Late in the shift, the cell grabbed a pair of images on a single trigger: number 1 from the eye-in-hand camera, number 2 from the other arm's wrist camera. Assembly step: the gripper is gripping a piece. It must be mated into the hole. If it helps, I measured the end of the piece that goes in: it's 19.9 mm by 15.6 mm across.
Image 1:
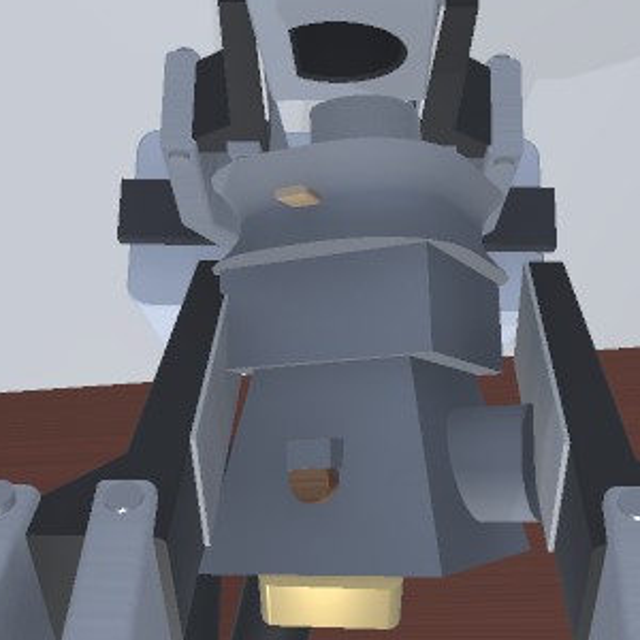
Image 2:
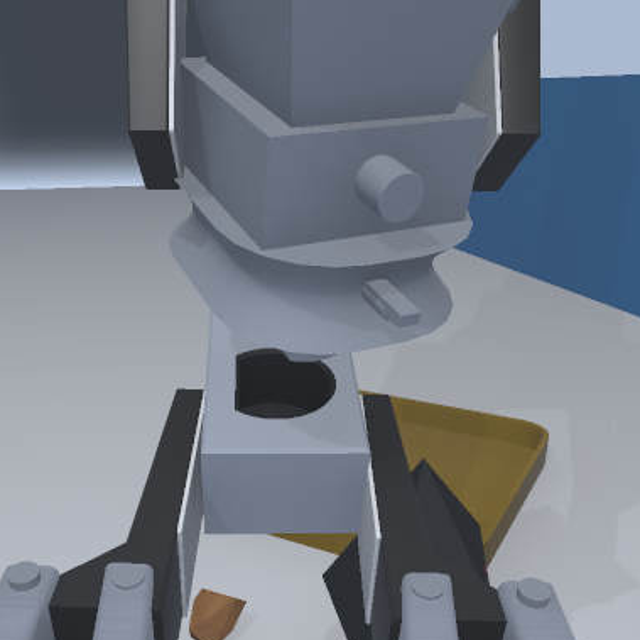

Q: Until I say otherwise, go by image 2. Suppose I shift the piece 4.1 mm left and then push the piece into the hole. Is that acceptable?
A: No. Tilt the piece's back end 3° left, pivoting on its tip. Roll it 23° clockwise, as seen from its back end. Then make that move, and slide it straight in.
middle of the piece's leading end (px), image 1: (360, 116)
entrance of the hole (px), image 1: (337, 54)
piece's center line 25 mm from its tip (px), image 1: (366, 260)
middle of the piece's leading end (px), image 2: (298, 332)
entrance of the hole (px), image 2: (274, 381)
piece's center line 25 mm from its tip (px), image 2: (311, 203)
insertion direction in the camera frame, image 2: [-0.02, 0.78, 0.62]
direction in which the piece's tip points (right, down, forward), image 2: [-0.06, 0.77, 0.63]
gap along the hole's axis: 11.2 mm
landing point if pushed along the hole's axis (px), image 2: (295, 382)
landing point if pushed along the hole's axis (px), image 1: (361, 54)
